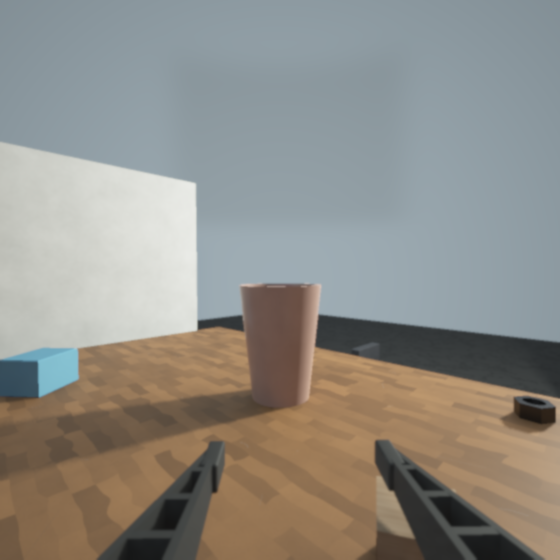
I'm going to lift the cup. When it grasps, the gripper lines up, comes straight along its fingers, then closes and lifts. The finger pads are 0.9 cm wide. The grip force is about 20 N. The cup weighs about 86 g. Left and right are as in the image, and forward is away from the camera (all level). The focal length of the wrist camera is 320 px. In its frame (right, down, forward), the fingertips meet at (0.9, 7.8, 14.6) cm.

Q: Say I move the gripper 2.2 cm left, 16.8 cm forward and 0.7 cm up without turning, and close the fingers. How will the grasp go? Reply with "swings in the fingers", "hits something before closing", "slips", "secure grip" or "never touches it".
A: hits something before closing

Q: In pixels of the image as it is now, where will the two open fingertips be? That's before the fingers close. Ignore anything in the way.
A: (232, 349) and (301, 348)

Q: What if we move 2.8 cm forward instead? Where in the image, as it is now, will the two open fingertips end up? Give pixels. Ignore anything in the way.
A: (234, 423) and (359, 422)

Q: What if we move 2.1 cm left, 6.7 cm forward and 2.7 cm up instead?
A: (210, 355) and (312, 355)
